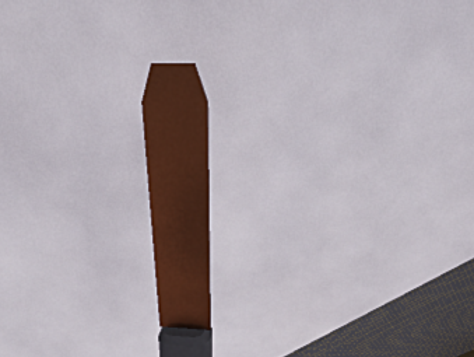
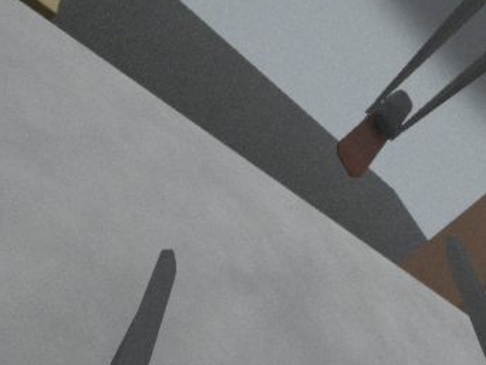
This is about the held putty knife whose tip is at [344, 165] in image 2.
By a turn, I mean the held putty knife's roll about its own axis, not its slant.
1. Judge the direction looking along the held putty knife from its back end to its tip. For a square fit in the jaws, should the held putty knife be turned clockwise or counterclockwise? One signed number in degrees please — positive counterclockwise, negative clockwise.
-12.4
